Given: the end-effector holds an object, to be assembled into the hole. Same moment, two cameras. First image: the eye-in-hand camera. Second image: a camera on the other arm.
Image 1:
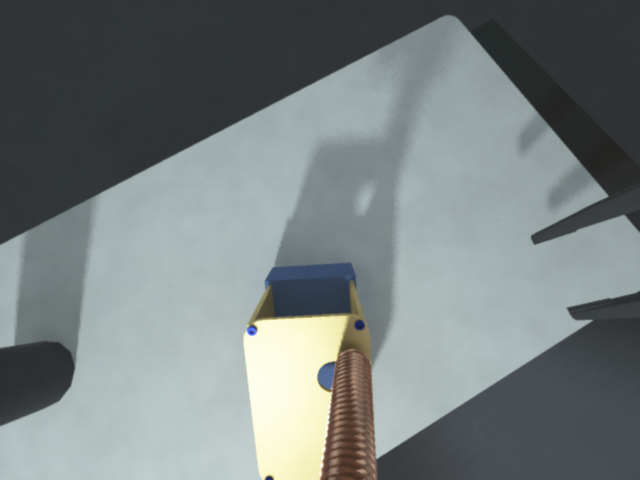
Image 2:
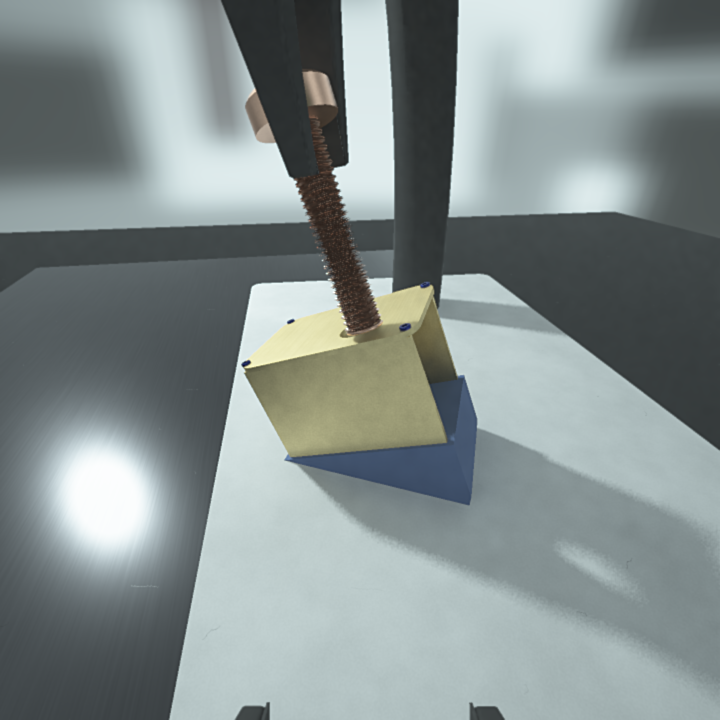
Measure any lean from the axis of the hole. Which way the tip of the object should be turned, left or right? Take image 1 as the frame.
It should be turned to the left.

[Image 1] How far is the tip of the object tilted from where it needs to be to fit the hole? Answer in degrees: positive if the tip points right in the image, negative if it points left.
+7.4°

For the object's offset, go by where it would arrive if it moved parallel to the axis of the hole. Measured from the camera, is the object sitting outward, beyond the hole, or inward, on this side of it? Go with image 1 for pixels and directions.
Inward

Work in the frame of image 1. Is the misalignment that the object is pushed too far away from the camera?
No

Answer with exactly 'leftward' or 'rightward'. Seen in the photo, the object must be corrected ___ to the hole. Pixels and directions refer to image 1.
leftward

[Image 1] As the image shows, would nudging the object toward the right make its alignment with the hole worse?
Yes
